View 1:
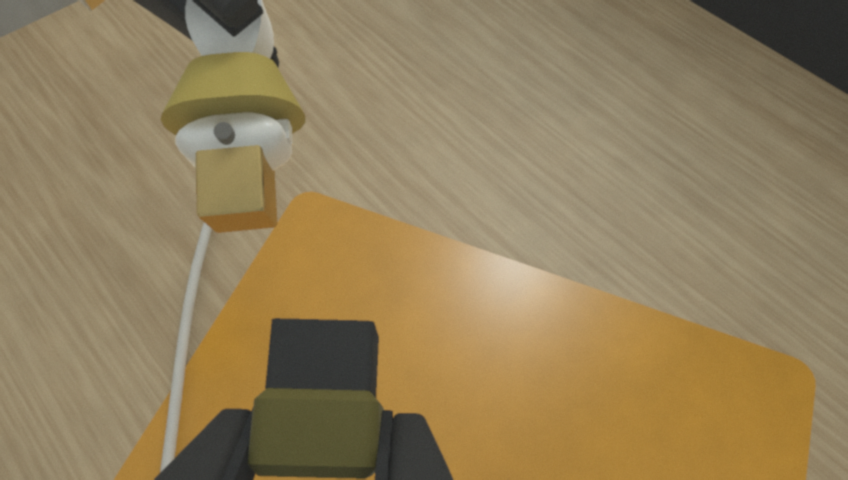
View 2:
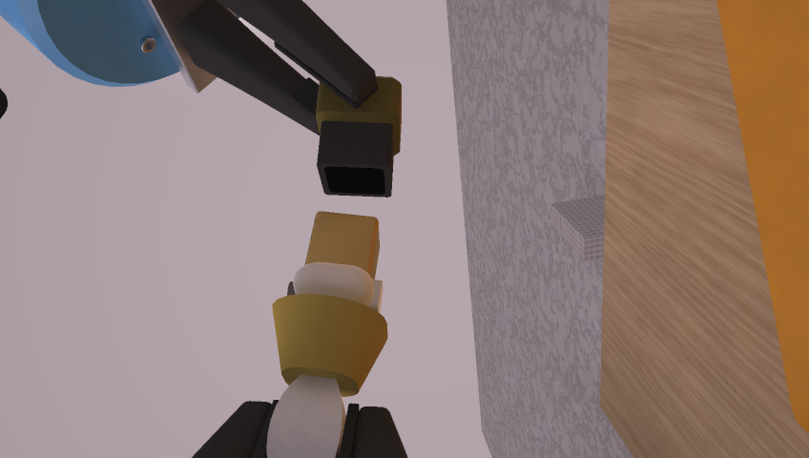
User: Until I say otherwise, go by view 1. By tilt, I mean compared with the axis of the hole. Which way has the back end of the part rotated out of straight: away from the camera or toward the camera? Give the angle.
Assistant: Toward the camera, 3°
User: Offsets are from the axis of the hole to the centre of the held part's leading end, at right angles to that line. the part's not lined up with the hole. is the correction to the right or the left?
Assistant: to the right
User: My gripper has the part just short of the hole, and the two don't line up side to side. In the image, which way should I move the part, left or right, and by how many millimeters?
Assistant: Right, 17.3 mm
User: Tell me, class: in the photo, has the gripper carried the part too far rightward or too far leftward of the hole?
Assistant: It has carried it too far leftward.
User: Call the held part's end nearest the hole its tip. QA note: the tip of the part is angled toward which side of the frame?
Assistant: Right
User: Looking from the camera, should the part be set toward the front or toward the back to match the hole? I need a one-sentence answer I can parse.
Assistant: It should be set toward the front.
